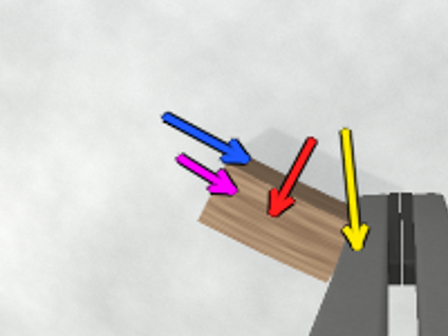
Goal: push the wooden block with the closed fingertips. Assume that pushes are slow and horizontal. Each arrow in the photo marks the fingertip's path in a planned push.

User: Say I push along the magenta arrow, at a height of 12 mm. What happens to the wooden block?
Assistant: It slides along with almost no turn.
